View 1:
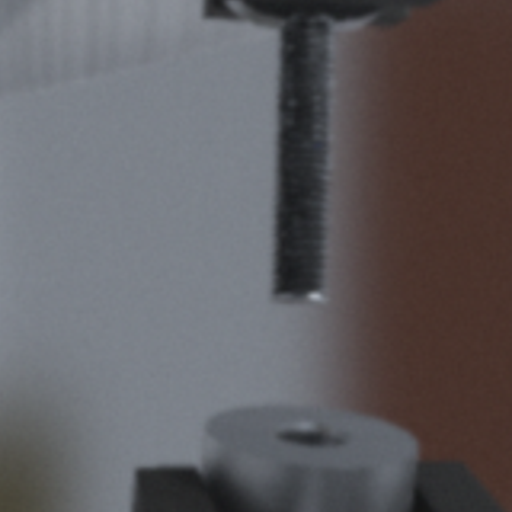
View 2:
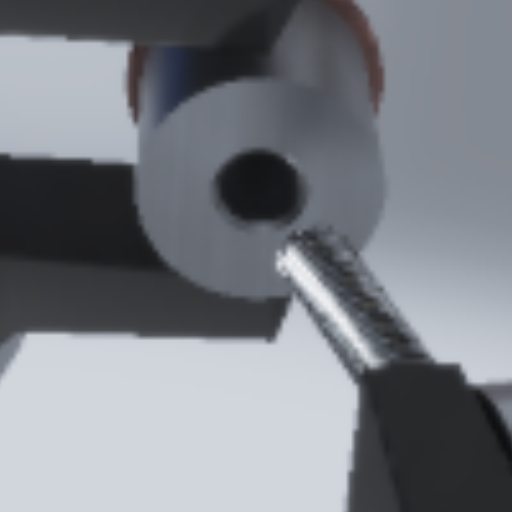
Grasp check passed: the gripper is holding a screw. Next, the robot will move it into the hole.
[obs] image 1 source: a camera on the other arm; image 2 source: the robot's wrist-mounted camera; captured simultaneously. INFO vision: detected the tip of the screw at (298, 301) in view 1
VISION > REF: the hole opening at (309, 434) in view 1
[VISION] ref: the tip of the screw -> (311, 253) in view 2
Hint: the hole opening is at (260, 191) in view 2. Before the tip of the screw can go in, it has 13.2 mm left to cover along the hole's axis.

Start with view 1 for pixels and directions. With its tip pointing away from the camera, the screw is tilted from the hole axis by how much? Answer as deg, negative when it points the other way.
-17

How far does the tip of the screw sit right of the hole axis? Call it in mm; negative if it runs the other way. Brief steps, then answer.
Tip at (298, 301), hole at (309, 434)
Gap along the axis ≈ 13.2 mm
Pushed straight in, it lands at (287, 423)
Its miss has a component of 22.8 px left
Scale that way ≈ 9.76 px/mm
Offset = 22.8 / 9.76 = 2.3 mm
Final answer: -2.3

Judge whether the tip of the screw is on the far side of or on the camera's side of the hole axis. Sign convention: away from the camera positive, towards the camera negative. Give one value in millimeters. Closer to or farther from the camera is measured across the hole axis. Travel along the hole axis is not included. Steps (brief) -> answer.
View 1: tip at (298, 301), hole at (309, 434)
View 2: tip at (311, 253), hole at (260, 191)
Let g be the gap along the axis, d the offset away from view 1's camera, and s the offset to the right in view 1
s ≈ -2.3 mm
In view 1 it looks 13.6 mm out along the axis: 0.96 g + 0.28 d = 13.6
In view 2 it looks 3.8 mm across the axis (right is positive): 0.93 d - 0.36 s = 3.8
Solving: g = 13.2 mm, d = 3.2 mm
Final answer: 3.2
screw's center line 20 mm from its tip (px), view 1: (304, 111)
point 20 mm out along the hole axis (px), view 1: (327, 243)
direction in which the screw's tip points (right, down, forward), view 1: [-0.04, 1.00, -0.06]
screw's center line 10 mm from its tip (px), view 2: (357, 318)
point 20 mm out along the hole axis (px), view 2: (267, 310)
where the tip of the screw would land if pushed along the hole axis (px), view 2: (304, 178)

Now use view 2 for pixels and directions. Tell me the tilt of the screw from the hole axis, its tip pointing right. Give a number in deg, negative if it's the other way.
-17

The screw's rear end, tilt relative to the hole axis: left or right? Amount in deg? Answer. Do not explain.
17 degrees right
